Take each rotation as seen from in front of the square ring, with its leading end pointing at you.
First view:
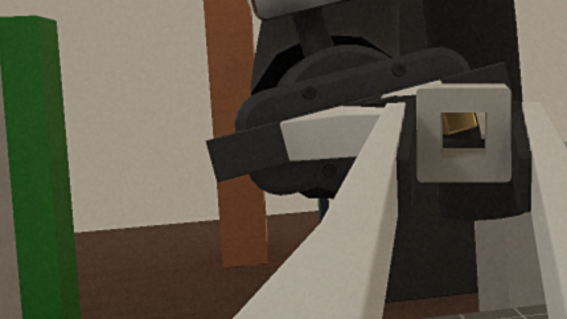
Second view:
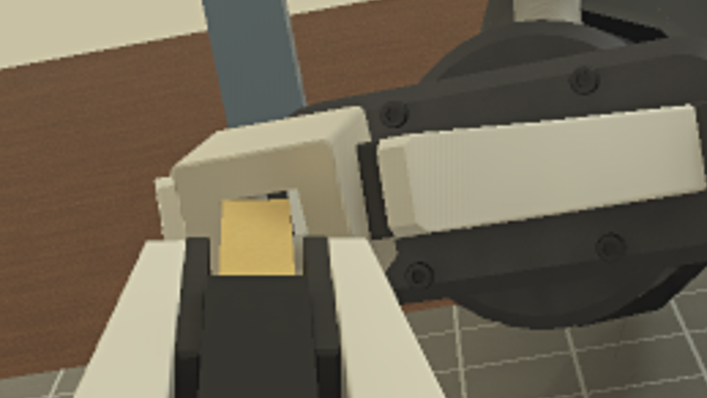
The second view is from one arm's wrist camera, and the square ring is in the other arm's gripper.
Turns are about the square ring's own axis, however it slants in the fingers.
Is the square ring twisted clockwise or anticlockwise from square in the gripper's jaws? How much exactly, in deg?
0 degrees
